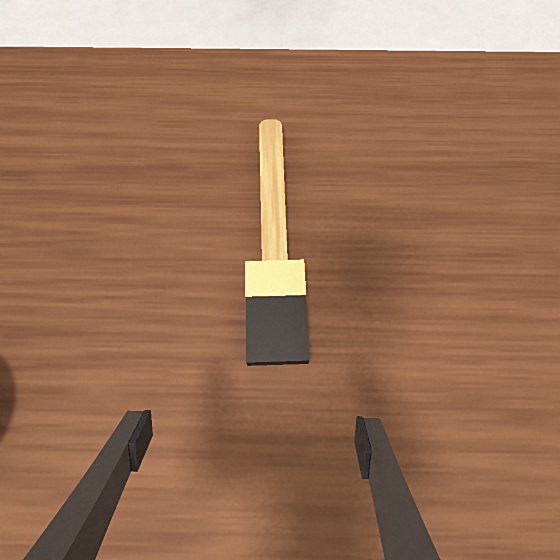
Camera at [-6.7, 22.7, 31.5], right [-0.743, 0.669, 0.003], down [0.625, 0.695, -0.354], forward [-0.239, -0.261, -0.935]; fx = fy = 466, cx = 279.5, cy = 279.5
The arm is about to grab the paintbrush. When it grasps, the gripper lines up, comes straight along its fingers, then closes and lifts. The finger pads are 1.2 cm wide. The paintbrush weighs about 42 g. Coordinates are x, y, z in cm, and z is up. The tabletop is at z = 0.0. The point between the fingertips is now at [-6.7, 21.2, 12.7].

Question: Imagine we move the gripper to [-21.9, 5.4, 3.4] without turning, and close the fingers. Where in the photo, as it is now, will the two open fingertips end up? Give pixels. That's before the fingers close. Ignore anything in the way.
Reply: [222, 121] and [328, 123]

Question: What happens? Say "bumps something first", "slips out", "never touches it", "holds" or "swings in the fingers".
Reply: never touches it

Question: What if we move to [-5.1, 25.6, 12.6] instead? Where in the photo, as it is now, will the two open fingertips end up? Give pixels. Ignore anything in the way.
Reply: [189, 550] and [410, 557]

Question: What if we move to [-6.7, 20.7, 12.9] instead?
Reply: [142, 411] and [345, 417]

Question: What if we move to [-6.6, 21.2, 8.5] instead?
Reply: [172, 430] and [339, 435]

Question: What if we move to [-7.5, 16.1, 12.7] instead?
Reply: [94, 314] and [281, 320]

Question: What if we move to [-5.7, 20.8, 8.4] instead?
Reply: [153, 437] and [319, 443]

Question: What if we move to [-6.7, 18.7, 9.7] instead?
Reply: [136, 385] and [306, 390]

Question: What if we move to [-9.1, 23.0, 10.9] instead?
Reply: [232, 418] and [416, 424]

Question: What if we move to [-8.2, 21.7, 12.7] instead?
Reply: [189, 406] and [390, 412]
